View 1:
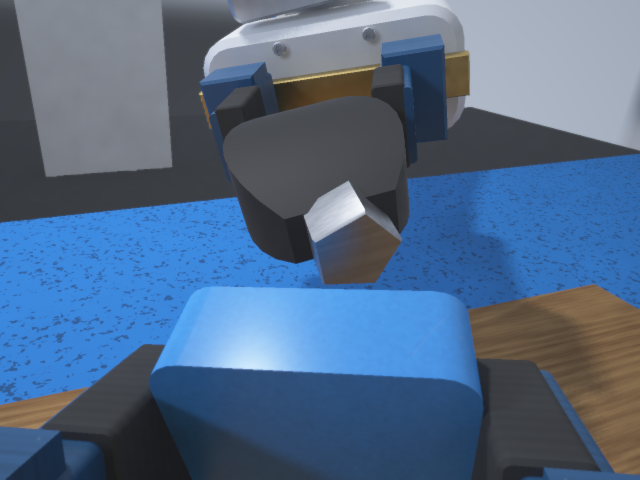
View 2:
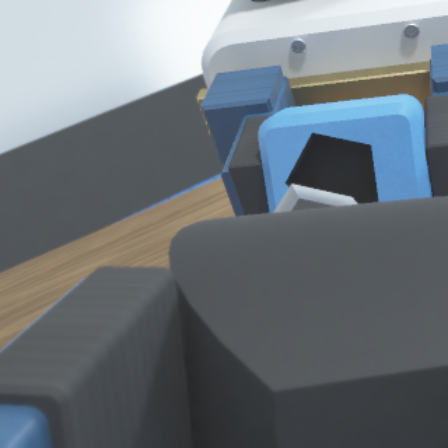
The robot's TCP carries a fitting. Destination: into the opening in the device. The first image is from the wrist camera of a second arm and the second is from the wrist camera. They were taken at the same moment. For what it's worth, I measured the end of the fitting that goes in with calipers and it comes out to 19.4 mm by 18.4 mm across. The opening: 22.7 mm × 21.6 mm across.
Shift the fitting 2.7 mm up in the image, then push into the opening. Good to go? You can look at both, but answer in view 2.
No. Tilt the fitting's rear end 20° left and 3° down in the image, pivoting on its leading end. Turn it 5° counterclockwise, as seen from its rear end. Then make that move, and push it straight in.
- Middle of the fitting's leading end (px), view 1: (356, 254)
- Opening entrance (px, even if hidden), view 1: (343, 355)
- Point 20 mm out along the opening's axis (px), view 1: (352, 271)
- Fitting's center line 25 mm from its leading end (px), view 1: (329, 194)
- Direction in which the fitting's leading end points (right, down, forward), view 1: [0.21, 0.56, -0.80]
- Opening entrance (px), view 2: (334, 178)
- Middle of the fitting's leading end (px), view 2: (310, 230)
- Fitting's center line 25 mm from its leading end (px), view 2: (332, 274)
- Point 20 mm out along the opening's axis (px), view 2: (317, 203)
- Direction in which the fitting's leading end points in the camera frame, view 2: [-0.19, -0.09, 0.98]
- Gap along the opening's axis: 29.0 mm
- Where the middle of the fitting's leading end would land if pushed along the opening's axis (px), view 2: (336, 190)
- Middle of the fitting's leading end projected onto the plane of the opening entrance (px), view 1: (344, 366)
